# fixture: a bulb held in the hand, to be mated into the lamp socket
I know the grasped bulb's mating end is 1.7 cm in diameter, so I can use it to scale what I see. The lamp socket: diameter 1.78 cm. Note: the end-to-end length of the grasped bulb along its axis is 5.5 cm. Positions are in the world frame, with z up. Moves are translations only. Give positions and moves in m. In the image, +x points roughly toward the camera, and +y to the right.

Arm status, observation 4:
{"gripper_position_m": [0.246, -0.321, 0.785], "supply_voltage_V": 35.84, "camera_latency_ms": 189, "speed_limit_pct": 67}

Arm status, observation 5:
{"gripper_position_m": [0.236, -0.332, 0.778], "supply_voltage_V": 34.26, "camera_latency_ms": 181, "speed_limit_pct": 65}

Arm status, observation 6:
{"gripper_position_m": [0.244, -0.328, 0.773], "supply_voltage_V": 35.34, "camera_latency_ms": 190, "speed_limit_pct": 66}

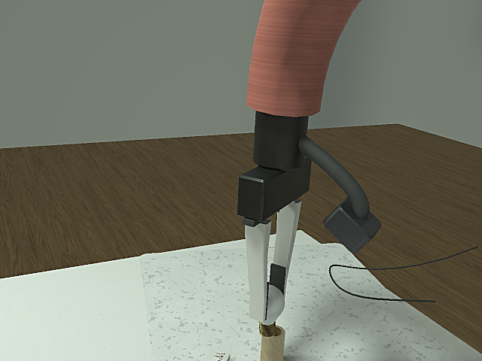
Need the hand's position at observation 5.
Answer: [0.236, -0.332, 0.778]

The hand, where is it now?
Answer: [0.244, -0.328, 0.773]
